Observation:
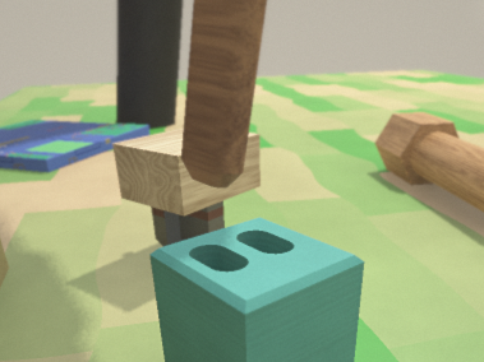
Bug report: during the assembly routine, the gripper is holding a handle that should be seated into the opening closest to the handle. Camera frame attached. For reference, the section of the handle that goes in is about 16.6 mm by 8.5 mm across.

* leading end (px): (209, 182)
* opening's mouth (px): (218, 257)
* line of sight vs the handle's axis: 76°
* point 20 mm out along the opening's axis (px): (213, 177)
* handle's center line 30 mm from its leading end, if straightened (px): (199, 33)
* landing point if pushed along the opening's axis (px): (214, 256)

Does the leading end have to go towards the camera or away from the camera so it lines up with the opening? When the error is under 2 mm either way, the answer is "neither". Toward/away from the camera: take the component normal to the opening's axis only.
neither

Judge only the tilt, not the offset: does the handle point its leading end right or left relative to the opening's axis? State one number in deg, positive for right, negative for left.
-10

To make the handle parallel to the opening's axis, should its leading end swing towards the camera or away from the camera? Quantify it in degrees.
away, 2°

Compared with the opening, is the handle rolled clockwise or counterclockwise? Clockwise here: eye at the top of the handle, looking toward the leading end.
counterclockwise

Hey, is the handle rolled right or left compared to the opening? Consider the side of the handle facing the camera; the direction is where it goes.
right
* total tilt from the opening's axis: 10°
